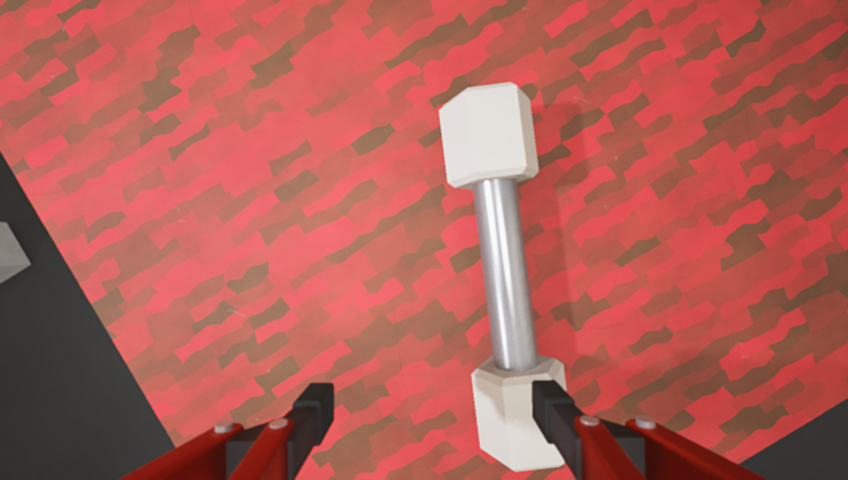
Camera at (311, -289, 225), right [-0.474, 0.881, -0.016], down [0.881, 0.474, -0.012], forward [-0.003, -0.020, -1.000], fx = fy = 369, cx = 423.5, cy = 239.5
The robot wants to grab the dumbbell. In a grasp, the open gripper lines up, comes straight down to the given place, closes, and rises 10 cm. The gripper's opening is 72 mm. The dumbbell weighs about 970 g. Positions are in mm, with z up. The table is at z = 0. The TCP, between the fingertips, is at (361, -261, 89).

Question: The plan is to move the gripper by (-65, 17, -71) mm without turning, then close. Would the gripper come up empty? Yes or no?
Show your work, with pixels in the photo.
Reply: Open fingertips: (449, 259) and (579, 257)
Their height above the table: 18 mm
Way in: clear.
The fingers overlap it by 15 mm from their tips.
Width at the pads: 24 mm
Once gripped, the pads press on it head-on.
Weight: about 970 g
Center of mass: (505, 272), 8 mm horizontally from the middle of where it's gripped
The pads can hold that.
Answer: No

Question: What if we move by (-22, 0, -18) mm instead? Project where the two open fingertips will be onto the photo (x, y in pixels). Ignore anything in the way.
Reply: (370, 337) and (544, 335)

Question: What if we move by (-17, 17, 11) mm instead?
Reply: (393, 394) and (608, 392)

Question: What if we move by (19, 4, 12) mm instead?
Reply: (309, 474) and (525, 472)

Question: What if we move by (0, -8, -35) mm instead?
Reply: (339, 361) and (496, 359)

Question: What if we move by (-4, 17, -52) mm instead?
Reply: (393, 367) and (536, 366)

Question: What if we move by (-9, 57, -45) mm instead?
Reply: (469, 402) and (618, 401)

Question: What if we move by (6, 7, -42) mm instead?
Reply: (364, 384) and (514, 382)

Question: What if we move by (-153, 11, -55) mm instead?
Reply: (521, 106) and (662, 102)
